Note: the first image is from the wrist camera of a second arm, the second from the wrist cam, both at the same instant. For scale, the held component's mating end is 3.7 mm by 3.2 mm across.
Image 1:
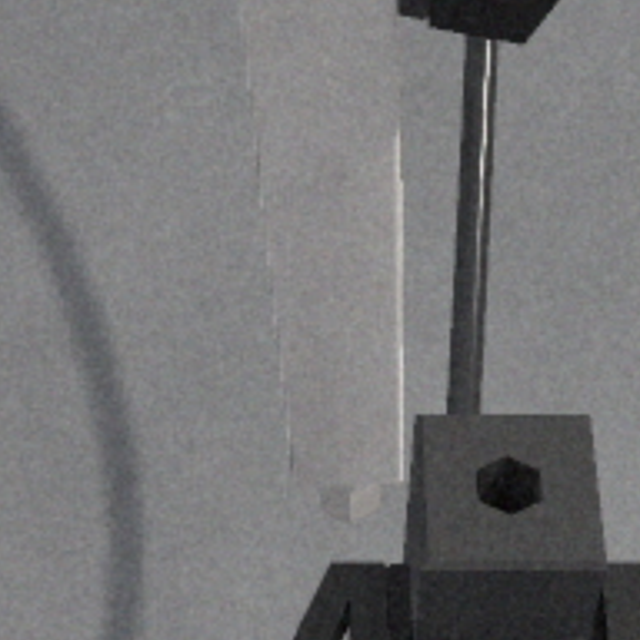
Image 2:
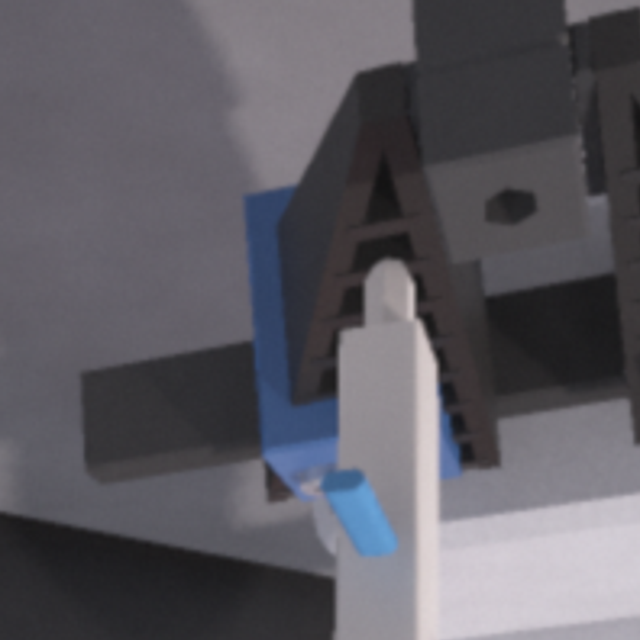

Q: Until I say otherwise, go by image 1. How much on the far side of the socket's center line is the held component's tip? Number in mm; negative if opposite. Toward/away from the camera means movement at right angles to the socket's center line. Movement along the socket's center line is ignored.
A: -3.5

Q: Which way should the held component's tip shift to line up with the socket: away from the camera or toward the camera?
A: Away

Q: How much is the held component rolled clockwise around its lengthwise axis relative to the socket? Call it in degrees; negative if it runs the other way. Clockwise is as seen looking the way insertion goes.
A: -2

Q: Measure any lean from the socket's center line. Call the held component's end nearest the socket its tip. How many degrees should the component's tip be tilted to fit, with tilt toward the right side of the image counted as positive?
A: -3°

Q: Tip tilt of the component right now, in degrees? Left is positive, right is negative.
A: -3°

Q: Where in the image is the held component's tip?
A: (350, 509)

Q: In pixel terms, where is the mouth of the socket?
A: (509, 485)

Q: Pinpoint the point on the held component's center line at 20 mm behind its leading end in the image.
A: (334, 252)

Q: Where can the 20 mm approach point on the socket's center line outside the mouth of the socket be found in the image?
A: (554, 230)

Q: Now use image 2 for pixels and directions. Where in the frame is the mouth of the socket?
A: (509, 207)

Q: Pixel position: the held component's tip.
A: (389, 268)

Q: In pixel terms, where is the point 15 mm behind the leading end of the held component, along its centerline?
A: (389, 452)

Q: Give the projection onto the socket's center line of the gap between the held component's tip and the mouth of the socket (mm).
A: 1.2

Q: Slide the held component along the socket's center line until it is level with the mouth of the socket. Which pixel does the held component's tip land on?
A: (389, 254)

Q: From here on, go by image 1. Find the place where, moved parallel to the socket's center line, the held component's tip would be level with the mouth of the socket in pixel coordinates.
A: (350, 521)

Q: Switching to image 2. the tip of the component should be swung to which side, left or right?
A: left

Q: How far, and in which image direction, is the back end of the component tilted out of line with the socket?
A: 3° to the left

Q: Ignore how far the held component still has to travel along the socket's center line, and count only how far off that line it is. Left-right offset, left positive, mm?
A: 8.6 mm
